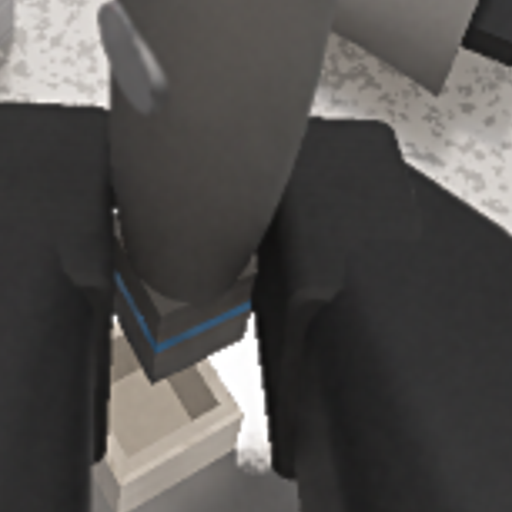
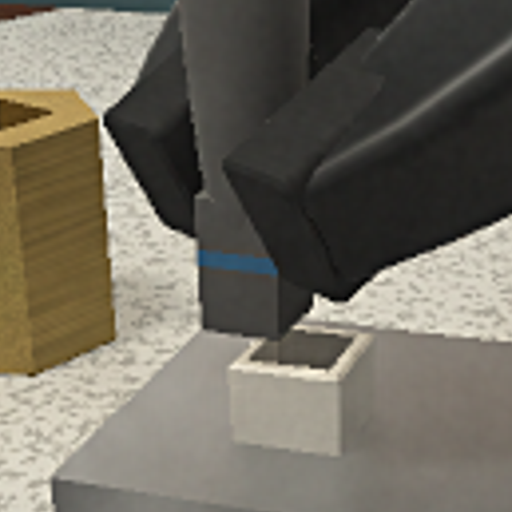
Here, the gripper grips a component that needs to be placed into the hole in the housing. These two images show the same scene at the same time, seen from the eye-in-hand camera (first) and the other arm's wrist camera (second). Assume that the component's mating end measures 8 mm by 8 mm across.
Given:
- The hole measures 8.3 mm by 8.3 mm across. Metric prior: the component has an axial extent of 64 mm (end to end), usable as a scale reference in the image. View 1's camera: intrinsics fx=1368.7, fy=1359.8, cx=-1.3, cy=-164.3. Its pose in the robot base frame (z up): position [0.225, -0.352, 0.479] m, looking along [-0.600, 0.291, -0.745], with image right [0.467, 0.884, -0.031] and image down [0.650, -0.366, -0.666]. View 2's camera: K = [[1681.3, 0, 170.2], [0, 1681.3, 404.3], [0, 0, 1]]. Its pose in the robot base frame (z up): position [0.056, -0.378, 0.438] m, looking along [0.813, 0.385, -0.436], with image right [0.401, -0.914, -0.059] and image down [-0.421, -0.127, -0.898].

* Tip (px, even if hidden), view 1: x=171, y=317
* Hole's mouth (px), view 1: x=145, y=382
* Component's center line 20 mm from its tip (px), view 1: x=190, y=196
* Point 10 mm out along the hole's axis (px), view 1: x=152, y=332
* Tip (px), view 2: x=257, y=320
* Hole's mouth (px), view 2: x=302, y=348
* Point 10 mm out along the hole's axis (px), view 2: x=300, y=250
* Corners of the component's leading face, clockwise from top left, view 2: x=203, y=330, x=238, y=301, x=310, y=311, x=278, y=341
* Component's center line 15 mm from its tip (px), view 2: x=251, y=169
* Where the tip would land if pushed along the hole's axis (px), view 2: x=258, y=353
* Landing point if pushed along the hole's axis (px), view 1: x=168, y=334

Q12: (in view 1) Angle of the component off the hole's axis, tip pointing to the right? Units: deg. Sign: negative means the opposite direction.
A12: 0

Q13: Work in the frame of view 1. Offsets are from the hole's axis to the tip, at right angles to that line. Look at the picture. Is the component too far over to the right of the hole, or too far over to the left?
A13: right

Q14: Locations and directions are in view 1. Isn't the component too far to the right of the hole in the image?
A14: Yes

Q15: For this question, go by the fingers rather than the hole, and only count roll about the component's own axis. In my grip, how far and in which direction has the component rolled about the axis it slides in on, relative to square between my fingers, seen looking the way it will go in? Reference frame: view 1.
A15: 29° counterclockwise

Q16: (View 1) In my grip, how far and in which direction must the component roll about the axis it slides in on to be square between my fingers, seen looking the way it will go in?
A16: 29° clockwise

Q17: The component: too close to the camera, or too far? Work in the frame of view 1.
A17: Too far

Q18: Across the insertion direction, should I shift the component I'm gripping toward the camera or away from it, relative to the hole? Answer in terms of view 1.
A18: I should shift it toward the camera.

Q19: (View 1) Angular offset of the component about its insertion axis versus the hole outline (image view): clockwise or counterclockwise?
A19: clockwise

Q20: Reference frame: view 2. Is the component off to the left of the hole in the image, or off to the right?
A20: It's off to the left.

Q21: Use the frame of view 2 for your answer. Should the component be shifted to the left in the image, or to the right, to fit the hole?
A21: It should be shifted to the right.
